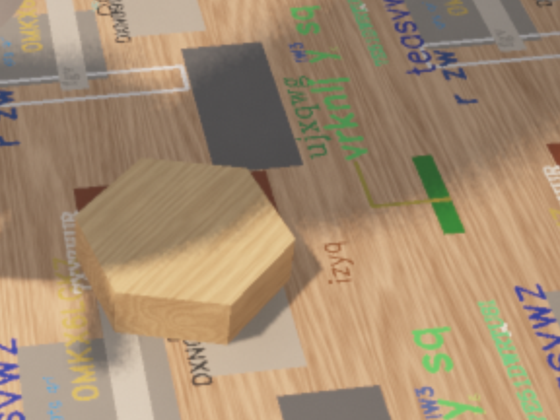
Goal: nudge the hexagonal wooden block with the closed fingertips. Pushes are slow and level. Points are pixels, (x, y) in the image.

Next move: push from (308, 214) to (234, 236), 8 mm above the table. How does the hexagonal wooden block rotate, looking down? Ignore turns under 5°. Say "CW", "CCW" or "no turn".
no turn
